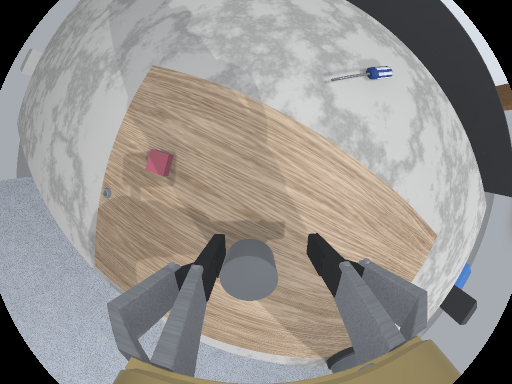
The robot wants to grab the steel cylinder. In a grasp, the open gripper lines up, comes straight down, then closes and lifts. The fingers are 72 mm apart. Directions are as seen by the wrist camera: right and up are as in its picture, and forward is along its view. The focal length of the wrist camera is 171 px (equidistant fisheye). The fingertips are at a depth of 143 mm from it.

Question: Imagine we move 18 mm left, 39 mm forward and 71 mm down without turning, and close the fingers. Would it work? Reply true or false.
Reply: false
